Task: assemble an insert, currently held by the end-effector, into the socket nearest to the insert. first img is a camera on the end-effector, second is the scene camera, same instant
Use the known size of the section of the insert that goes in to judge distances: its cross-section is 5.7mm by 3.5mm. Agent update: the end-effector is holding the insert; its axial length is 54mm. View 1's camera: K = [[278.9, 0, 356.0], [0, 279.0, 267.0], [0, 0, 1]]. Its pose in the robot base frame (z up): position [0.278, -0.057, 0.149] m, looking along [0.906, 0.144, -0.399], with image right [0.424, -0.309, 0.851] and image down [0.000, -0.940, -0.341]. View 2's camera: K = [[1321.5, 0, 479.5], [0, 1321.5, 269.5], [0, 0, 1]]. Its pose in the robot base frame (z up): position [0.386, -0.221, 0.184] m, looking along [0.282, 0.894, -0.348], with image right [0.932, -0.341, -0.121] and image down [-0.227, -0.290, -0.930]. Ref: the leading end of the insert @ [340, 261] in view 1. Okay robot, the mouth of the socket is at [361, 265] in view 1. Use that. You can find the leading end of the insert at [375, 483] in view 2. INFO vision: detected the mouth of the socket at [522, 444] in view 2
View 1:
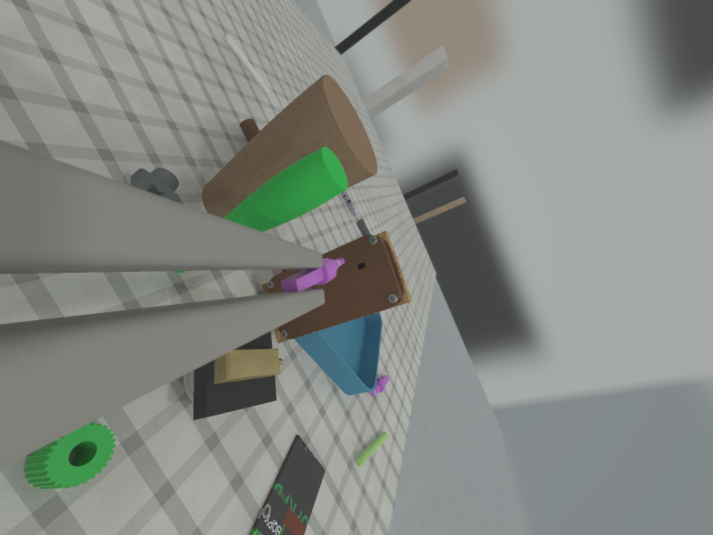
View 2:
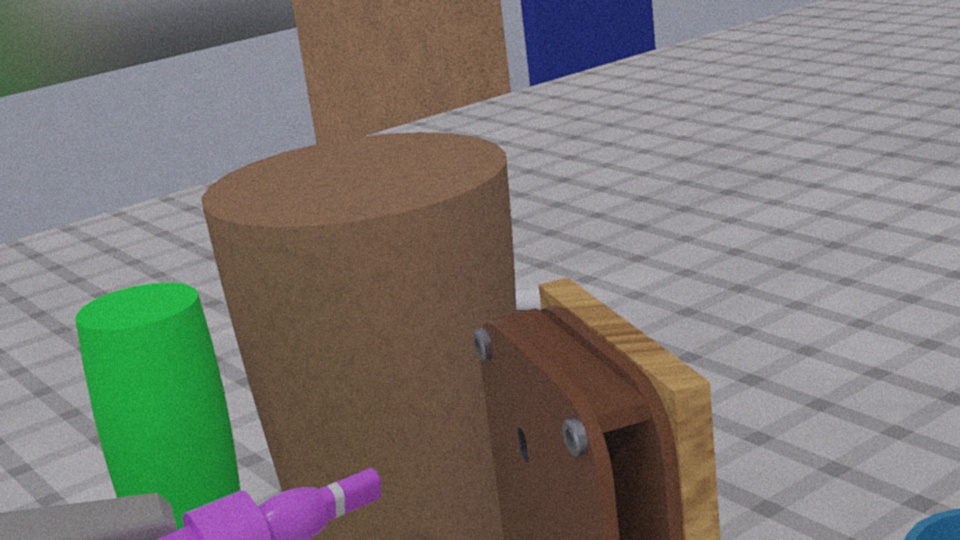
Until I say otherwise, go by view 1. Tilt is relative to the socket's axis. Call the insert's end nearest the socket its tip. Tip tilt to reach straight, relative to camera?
5.2° toward the camera.
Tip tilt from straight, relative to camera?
5.2° away from the camera.
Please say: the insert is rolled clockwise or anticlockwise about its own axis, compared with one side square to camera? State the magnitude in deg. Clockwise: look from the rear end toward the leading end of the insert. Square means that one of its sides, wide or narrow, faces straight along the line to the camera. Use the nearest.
Can't tell exactly from this view: somewhere between 38.0° clockwise and 7.0° clockwise. I'd look again from closer, or from another side.
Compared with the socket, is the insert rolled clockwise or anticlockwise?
Clockwise
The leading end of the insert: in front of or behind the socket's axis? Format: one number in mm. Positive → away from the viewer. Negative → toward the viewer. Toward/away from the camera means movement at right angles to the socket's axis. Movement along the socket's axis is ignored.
2
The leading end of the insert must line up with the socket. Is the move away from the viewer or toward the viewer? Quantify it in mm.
2 mm toward
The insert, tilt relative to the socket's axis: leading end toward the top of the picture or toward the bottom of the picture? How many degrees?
12.4° up
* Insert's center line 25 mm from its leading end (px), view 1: [321, 270]
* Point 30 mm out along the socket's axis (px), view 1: [339, 265]
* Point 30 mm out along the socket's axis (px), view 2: [354, 493]
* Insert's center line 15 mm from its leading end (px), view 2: [295, 516]
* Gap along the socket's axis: 26 mm
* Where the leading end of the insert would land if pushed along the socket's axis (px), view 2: [516, 443]
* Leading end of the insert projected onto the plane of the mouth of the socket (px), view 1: [358, 261]
